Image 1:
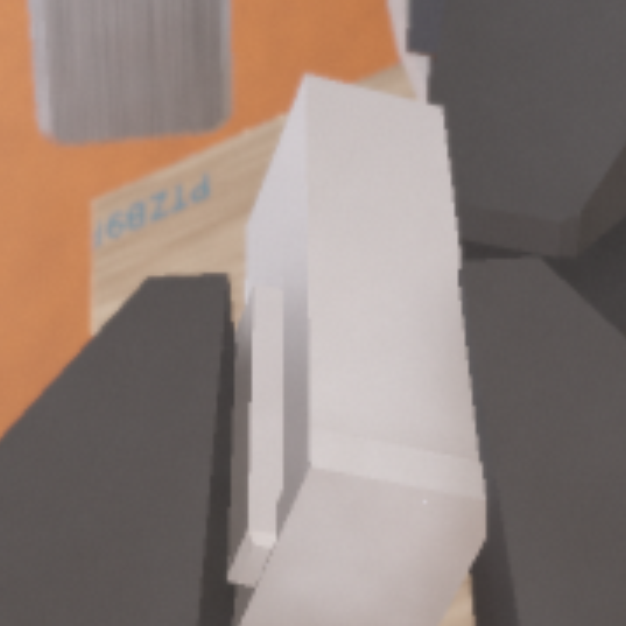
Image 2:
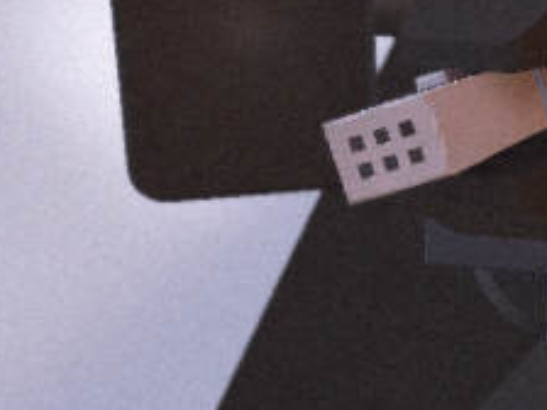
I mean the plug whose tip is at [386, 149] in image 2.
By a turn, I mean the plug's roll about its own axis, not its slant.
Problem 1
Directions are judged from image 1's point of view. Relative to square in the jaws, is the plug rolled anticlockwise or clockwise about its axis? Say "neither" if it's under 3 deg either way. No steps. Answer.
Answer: clockwise
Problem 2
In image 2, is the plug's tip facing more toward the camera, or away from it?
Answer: toward
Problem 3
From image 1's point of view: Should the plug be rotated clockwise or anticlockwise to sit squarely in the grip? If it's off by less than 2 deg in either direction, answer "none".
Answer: anticlockwise
